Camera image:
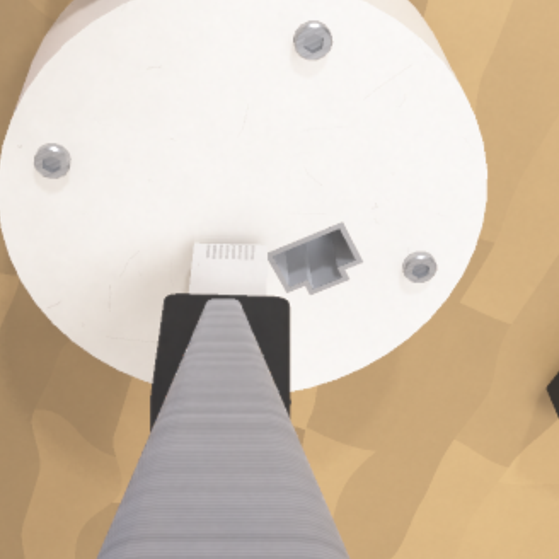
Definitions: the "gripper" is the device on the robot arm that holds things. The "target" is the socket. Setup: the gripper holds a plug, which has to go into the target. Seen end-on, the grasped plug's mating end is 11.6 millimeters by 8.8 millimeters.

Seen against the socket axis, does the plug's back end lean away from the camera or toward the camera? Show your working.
If it were straight, the plug would be seen about 34° from end-on
It's seen about 39° from end-on
Its back end leans 39 - 34 = 5° away from the camera, so its leading end points toward the camera
Answer: away
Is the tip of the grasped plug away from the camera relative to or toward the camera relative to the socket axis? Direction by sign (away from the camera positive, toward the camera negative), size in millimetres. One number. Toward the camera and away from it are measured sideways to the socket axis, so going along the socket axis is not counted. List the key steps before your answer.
Leading end at x=230, y=259, socket at x=314, y=258
Gap along the axis ≈ 3.4 mm
Pushed straight in, it lands at x=230, y=247
Its miss has a component of 19.0 px toward the camera
Scale that way ≈ 5.07 px/mm
Offset = 19.0 / 5.07 = 3.7 mm
Answer: -3.7
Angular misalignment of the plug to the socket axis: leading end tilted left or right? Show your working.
Leading end at x=230, y=259
10 mm back along its center line: x=228, y=300
If it were straight, that would be at x=232, y=296
The difference has a component of 4.8 px left
At about 6.58 px/mm, that's 4.8 / 6.58 = 0.7 mm
Its back end leans asin(0.7 / 10) = 4° that way, so its leading end points right
Answer: right
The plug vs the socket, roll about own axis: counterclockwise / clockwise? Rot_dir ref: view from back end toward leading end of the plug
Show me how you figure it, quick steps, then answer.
Across its leading end, its midline runs from x=194, y=258 to x=267, y=260
Matched to the socket, that would run from x=198, y=270 to x=263, y=247
So it's rolled about 26° clockwise
Answer: clockwise
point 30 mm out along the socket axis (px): x=334, y=379
